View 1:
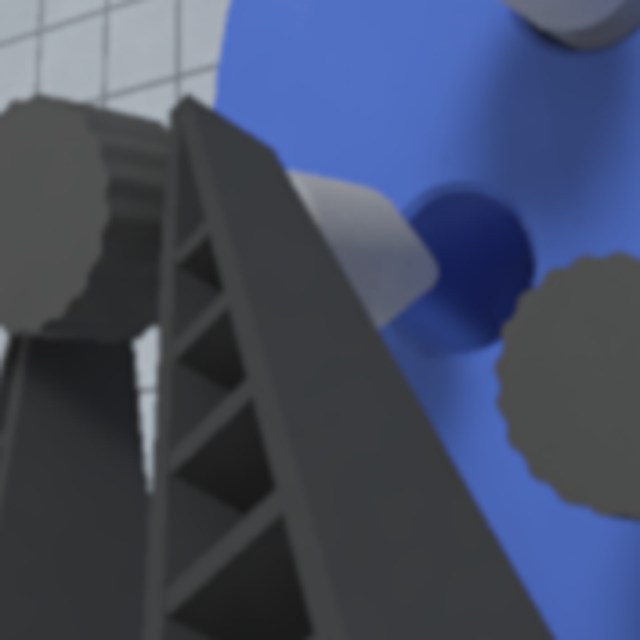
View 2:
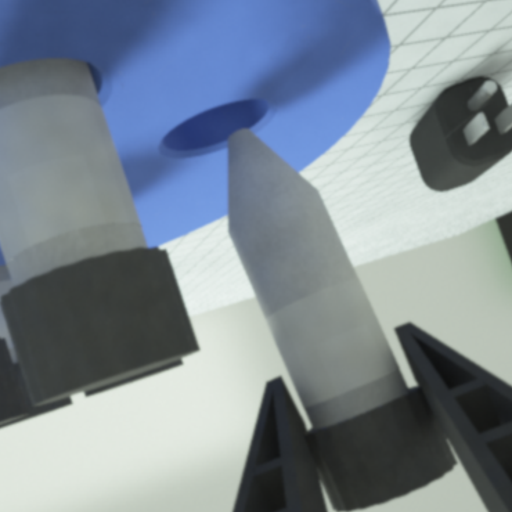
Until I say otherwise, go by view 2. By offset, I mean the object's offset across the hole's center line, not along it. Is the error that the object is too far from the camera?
Yes
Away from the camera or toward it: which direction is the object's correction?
Toward the camera.
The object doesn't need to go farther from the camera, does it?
No, it doesn't.
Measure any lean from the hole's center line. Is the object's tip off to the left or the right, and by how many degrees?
The left, 4.5°
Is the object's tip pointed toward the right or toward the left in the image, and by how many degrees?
Toward the left, 4.5°
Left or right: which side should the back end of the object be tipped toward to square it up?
Left
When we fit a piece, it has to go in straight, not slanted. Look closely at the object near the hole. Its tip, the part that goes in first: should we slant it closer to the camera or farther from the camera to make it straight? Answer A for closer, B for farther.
A
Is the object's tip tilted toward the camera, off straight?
No.
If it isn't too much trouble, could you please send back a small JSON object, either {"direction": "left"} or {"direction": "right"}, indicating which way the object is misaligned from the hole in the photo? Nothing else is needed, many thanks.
{"direction": "right"}
